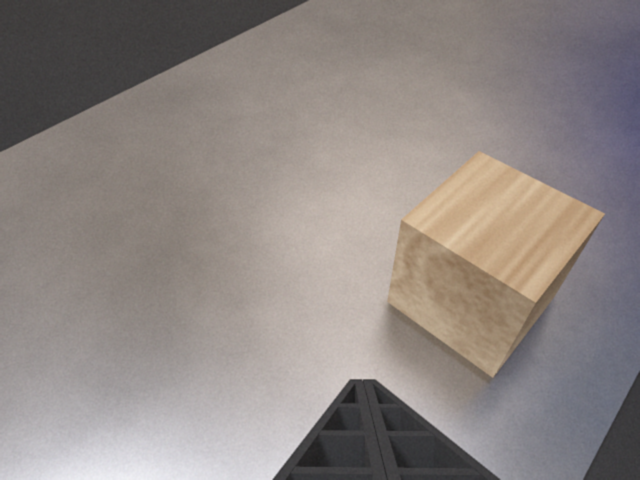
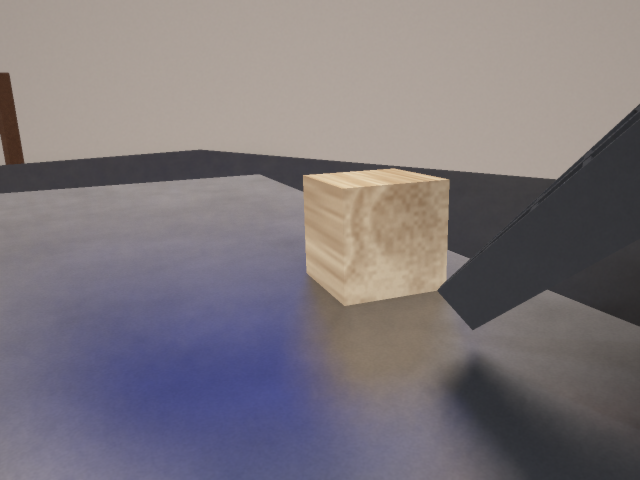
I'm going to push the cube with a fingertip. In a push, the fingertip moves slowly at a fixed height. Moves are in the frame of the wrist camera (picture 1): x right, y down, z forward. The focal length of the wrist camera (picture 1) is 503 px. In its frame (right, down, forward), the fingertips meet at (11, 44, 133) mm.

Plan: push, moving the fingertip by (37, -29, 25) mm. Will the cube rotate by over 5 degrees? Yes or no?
No

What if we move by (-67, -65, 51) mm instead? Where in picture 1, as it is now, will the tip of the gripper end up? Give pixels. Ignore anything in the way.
(167, 181)
